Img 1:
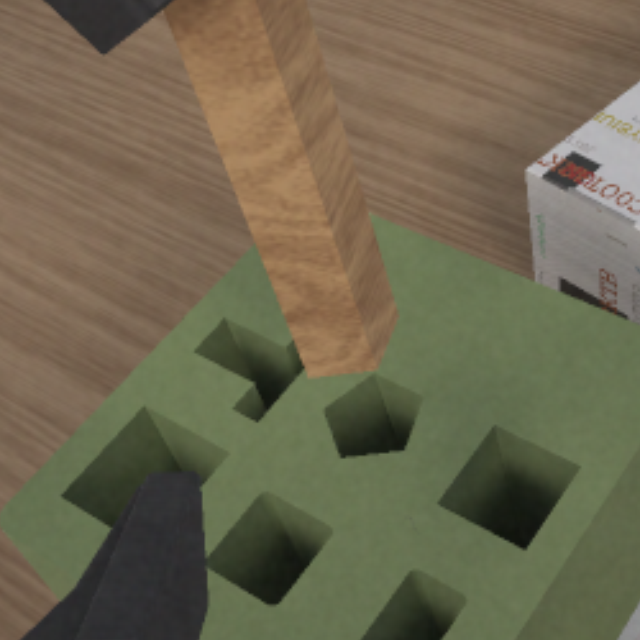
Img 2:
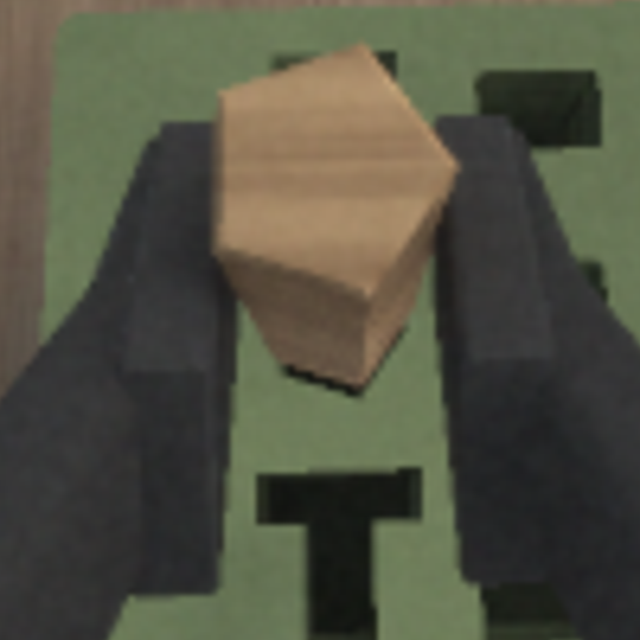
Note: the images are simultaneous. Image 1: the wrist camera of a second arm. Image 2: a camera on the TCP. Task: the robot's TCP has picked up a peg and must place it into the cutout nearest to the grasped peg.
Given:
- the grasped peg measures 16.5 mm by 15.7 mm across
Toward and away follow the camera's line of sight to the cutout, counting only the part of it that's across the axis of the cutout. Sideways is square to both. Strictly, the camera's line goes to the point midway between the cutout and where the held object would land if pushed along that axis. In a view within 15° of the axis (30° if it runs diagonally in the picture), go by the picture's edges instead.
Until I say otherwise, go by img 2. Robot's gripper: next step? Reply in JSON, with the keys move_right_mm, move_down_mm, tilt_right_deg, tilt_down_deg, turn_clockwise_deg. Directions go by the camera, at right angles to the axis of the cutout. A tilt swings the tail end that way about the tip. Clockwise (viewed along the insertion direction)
{"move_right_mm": 0.0, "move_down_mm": 0.1, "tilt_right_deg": 0, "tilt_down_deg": 0, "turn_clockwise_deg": 0}
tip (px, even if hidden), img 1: (345,338)
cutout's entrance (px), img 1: (373,416)
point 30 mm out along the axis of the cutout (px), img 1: (331,300)
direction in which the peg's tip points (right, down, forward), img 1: [0.12, 0.69, 0.72]
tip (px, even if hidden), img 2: (336,311)
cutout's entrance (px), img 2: (337,328)
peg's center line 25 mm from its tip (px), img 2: (334,288)
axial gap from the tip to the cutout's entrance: 20.9 mm
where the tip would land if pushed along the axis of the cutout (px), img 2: (337,327)
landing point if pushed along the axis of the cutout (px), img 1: (373,417)

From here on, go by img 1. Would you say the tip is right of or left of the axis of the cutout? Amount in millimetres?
0.1 mm right
